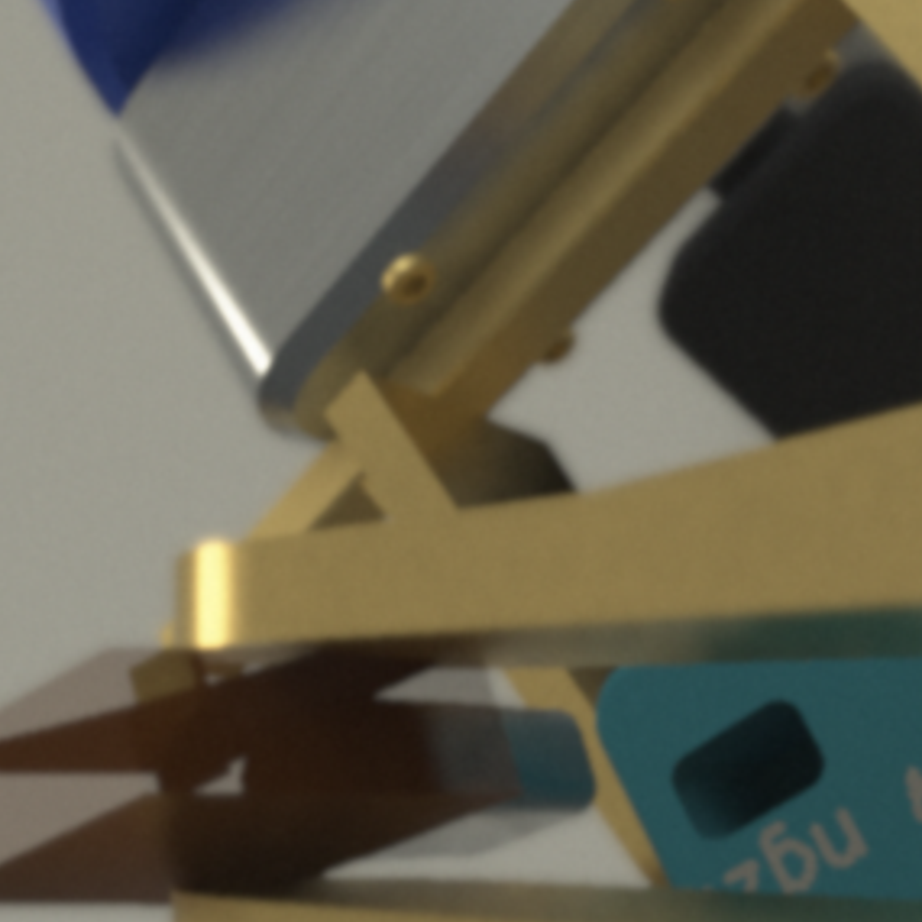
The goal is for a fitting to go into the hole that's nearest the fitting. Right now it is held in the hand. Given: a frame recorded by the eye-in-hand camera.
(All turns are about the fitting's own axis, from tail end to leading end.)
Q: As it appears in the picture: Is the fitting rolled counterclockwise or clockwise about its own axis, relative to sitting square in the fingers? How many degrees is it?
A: counterclockwise, 20°
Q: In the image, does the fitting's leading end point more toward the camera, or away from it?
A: away
